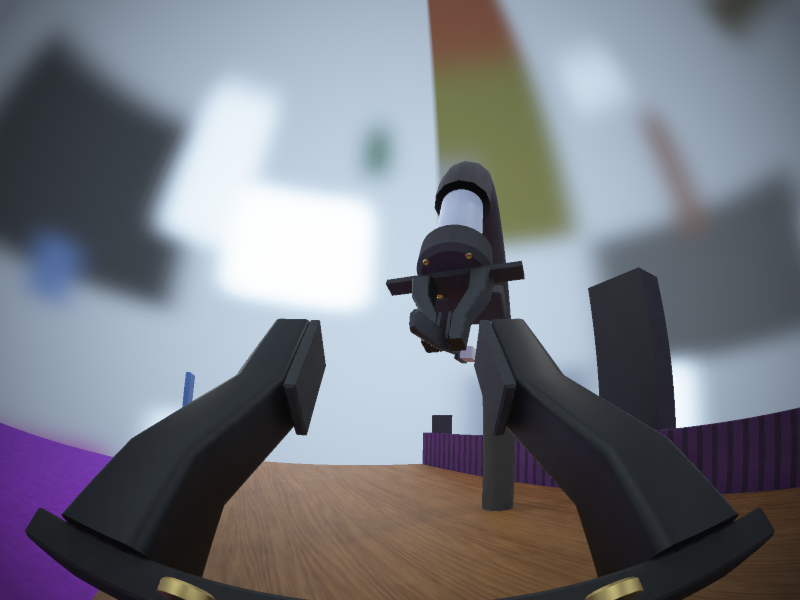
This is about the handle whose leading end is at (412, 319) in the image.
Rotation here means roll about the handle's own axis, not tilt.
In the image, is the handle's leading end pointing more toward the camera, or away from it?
Toward
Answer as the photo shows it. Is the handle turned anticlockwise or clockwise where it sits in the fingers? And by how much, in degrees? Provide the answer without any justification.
Clockwise, 3.7 deg
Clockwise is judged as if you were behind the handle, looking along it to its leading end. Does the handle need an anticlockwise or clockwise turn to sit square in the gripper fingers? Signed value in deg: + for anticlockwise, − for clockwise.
-3.7
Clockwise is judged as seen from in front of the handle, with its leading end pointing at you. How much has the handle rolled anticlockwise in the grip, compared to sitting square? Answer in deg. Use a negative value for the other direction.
-3.7
